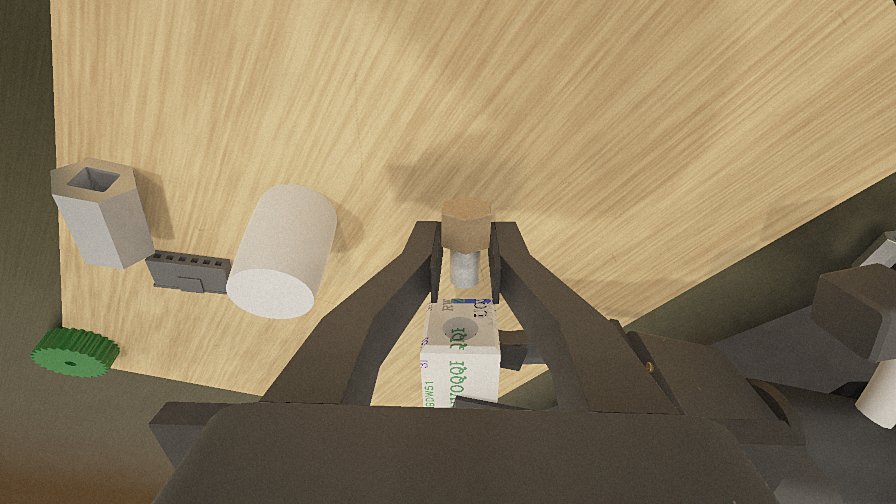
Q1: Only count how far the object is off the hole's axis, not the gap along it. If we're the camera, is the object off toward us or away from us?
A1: away from us
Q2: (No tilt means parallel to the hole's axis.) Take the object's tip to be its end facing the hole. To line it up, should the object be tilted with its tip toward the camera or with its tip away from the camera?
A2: Tilt it 3° with its tip toward the camera.
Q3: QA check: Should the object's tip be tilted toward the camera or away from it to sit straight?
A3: The tip should be tilted 3° toward the camera.
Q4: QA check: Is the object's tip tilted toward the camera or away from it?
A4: The tip is tilted 3° away from the camera.
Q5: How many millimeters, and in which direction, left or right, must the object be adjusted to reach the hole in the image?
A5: 1.5 mm, left
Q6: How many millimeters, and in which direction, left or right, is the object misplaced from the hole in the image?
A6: 1.5 mm, right
